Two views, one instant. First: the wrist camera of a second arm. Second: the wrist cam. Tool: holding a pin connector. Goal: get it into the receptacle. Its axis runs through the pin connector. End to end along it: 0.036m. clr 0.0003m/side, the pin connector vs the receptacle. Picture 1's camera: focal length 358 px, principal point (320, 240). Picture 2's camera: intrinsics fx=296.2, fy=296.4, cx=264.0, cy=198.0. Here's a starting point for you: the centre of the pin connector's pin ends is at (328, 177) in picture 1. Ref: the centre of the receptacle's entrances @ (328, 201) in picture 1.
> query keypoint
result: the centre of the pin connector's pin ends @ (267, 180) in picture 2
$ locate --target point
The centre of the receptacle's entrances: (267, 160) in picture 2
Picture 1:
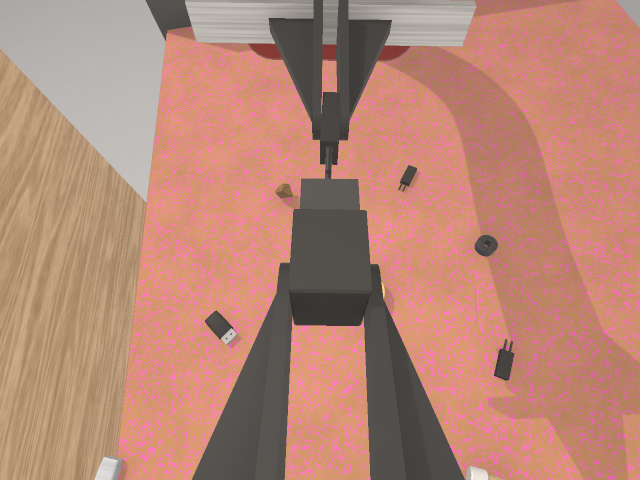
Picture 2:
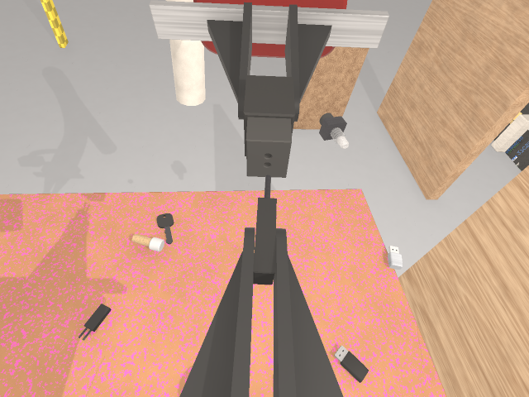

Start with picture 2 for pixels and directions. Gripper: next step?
It's lined up and straight, so slide it straight in.

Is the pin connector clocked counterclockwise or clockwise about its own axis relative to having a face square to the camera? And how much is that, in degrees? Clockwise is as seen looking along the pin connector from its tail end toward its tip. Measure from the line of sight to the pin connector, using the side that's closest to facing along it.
1° clockwise
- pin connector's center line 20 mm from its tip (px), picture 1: (329, 134)
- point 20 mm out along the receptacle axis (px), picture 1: (328, 153)
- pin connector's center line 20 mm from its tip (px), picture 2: (265, 230)
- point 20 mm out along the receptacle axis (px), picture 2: (267, 205)
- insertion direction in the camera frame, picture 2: [0.02, -0.84, 0.54]
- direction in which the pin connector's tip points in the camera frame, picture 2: [0.04, -0.84, 0.55]
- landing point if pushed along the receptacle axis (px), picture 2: (268, 160)
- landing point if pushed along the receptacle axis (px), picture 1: (328, 201)
